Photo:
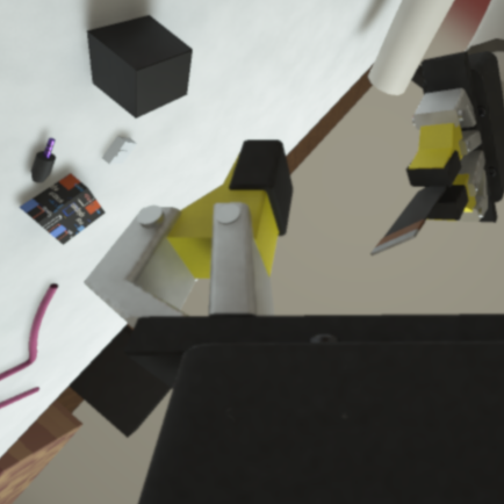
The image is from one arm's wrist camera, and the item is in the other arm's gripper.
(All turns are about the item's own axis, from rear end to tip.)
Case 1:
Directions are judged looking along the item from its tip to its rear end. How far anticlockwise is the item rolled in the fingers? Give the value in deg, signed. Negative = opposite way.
27

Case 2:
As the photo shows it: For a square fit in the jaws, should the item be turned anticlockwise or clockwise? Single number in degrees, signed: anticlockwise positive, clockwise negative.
-27
